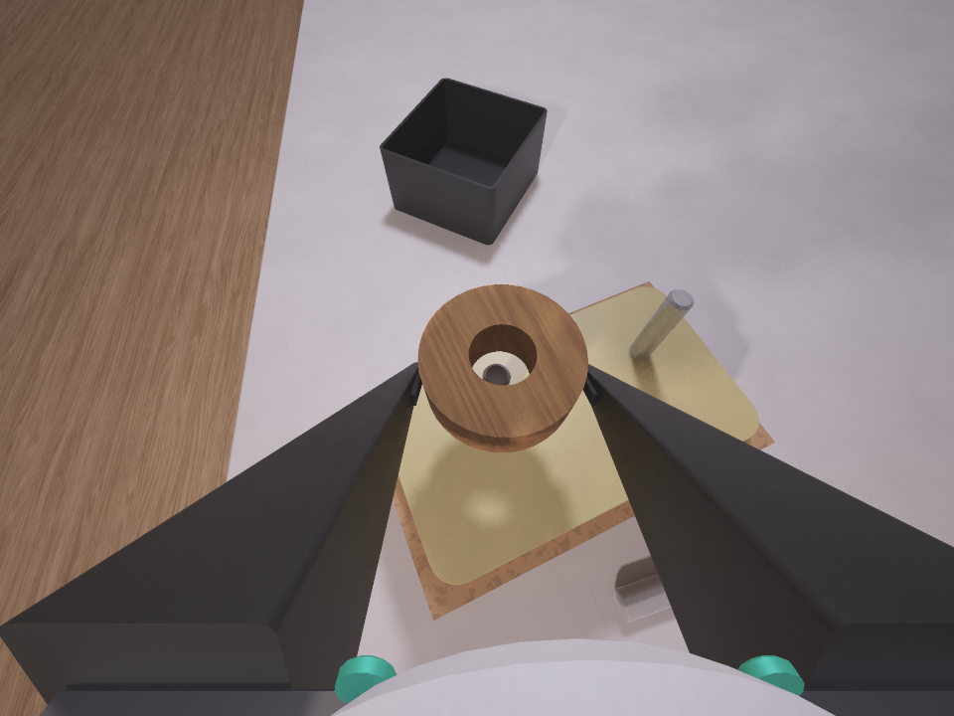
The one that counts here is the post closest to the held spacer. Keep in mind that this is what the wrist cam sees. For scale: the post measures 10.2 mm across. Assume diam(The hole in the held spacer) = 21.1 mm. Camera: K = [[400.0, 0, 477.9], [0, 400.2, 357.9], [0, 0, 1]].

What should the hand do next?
It's lined up and straight, so slide it straight on.
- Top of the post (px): (496, 375)
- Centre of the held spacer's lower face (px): (499, 378)
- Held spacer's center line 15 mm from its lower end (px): (502, 359)
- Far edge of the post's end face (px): (497, 365)
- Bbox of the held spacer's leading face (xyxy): [425, 315, 574, 452]
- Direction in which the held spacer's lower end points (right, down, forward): [0.00, 0.44, 0.90]
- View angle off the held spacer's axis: 23.3°
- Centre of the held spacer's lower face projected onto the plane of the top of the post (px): (499, 379)
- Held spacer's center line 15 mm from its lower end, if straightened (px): (502, 359)
